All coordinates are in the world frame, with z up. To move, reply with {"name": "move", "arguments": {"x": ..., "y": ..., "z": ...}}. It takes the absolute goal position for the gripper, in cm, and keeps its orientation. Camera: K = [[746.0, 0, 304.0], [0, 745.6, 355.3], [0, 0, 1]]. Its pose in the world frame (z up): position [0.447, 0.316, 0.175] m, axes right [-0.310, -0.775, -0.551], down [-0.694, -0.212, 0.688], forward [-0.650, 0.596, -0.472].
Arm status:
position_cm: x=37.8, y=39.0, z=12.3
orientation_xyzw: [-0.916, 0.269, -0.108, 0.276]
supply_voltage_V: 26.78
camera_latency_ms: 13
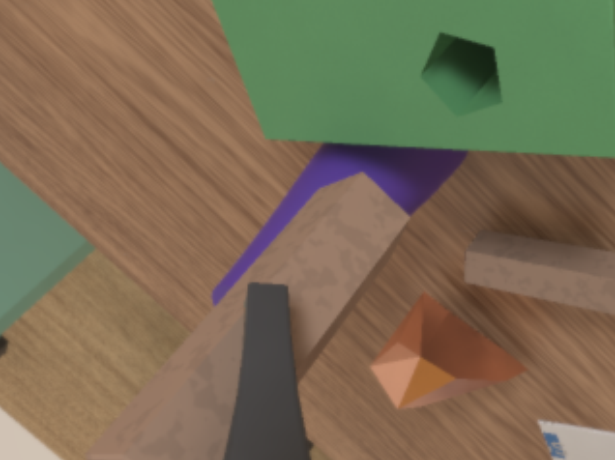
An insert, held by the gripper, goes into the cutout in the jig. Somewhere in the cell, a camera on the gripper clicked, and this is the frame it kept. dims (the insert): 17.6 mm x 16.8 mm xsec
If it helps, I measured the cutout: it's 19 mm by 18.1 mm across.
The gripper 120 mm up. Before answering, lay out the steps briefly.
Now at x=37.8, y=39.0, z=12.3
Move by x=0.0, y=0.0, z=12.0
x: 37.8 + 0.0 = 37.8
y: 39.0 + 0.0 = 39.0
z: 12.3 + 12.0 = 24.3
Answer: {"name": "move", "arguments": {"x": 37.8, "y": 39.0, "z": 24.3}}
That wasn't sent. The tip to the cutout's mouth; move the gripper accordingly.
{"name": "move", "arguments": {"x": 37.9, "y": 39.4, "z": 7.7}}
